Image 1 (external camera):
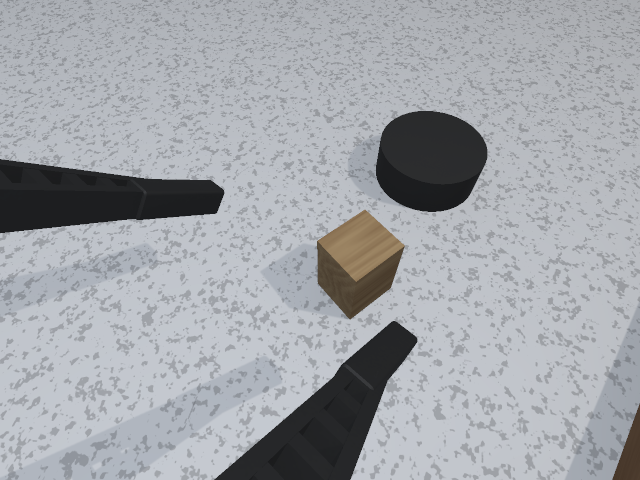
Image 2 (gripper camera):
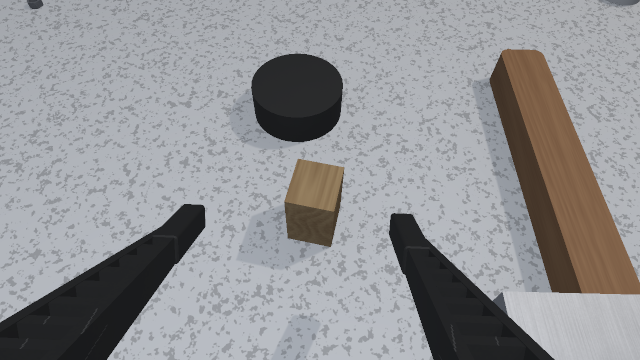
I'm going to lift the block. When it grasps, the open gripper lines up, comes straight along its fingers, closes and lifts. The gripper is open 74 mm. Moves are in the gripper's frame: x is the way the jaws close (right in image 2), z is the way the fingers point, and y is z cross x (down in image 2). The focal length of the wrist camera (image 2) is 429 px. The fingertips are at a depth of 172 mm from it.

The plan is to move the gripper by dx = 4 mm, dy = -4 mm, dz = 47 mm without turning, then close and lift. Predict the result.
It's held firmly, and lifts cleanly.

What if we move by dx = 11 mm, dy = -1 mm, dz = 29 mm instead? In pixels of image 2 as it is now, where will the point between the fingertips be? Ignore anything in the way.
(324, 196)

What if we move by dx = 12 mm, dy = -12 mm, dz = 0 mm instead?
(327, 192)

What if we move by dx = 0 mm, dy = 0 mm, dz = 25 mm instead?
(301, 201)
